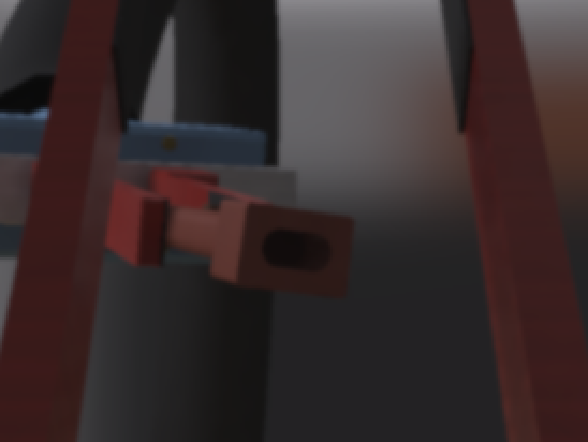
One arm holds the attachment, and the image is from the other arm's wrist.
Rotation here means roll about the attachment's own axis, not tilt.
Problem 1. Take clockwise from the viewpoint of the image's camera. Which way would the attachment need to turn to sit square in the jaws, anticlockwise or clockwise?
Anticlockwise
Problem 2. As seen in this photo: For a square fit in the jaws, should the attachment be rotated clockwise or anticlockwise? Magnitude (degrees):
Anticlockwise, 5°
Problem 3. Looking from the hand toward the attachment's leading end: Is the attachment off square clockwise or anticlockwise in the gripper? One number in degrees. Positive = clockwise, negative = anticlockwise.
-5
